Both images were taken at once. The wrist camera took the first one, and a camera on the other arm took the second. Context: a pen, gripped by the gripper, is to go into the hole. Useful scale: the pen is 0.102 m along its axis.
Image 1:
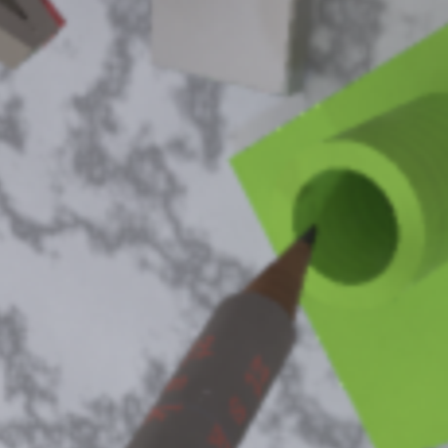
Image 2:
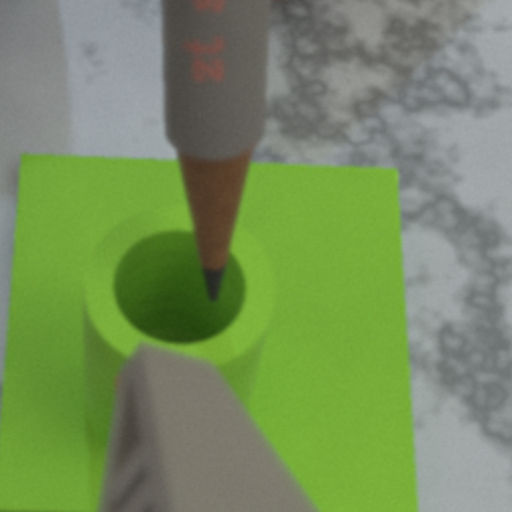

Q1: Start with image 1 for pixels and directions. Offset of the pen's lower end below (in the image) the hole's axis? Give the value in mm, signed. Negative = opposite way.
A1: -1.8
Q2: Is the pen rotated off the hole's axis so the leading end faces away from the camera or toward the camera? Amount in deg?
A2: away, 4°
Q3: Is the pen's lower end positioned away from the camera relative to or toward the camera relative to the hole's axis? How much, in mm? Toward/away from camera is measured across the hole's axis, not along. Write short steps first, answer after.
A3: Image 1: leading end at (314, 228), hole at (343, 227)
Image 2: leading end at (213, 298), hole at (179, 286)
Let g be the gap along the axis, d the offset away from image 1's camera, and s the offset downward in image 1
s ≈ -1.8 mm
In image 1 it looks 3.3 mm out along the axis: 0.56 g + 0.83 d + 0.01 s = 3.3
In image 2 it looks 4.0 mm across the axis (right is positive): 0.99 d - 0.12 s = 4.0
Solving: g = 0.3 mm, d = 3.8 mm
=> away, 3.8 mm
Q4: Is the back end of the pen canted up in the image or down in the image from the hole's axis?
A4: down
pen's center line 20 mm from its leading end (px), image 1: (263, 312)
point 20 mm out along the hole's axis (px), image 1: (258, 276)
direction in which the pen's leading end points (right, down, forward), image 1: [0.39, -0.65, 0.65]
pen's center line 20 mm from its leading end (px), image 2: (214, 156)
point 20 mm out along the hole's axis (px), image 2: (192, 185)
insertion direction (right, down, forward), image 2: [-0.01, 0.41, 0.91]
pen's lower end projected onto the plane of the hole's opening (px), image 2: (213, 300)
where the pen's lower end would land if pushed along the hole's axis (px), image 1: (315, 227)
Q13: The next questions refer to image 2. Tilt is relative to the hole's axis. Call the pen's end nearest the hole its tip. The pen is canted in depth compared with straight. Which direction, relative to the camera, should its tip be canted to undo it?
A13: Away from the camera
